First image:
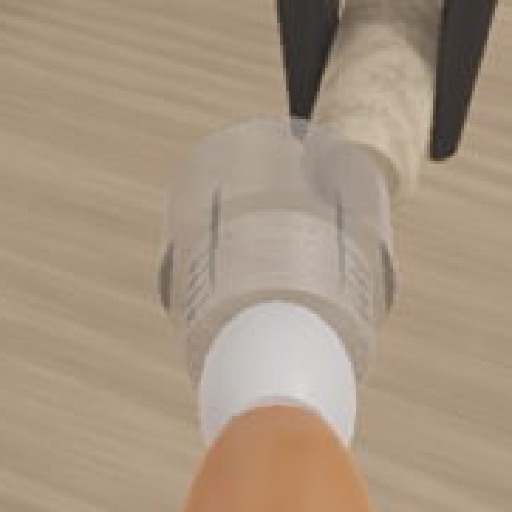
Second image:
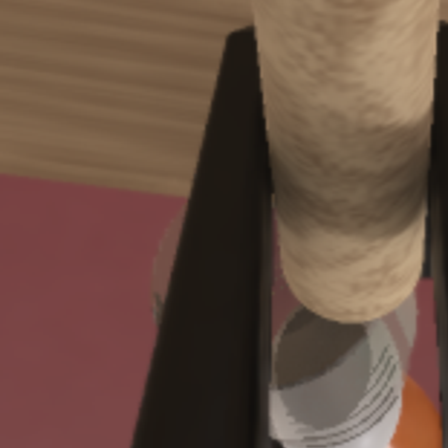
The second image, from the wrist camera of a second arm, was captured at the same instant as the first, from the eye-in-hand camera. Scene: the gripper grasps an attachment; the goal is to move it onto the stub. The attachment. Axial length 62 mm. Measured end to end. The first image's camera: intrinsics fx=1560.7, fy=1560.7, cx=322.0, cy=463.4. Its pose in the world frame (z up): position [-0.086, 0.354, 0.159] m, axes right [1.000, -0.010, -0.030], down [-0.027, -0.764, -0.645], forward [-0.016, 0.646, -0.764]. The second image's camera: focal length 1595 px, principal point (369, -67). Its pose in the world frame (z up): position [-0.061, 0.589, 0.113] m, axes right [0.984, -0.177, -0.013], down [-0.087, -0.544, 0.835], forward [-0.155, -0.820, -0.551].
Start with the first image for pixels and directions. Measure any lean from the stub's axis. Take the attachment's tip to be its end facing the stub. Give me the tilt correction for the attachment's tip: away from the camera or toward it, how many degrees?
Toward the camera, 3.9°
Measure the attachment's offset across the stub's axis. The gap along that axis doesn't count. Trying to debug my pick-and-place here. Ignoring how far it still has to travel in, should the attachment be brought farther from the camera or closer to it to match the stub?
Closer
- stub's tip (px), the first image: (356, 178)
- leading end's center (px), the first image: (277, 209)
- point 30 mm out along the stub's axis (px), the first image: (300, 403)
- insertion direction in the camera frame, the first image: [0.17, -0.73, 0.66]
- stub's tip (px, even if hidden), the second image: (352, 262)
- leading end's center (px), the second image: (270, 268)
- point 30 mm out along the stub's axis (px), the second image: (355, 391)
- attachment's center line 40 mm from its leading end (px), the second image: (362, 433)
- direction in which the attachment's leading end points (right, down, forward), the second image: [-0.19, -0.59, -0.79]
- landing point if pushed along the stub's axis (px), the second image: (267, 247)
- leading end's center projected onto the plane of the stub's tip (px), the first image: (285, 182)
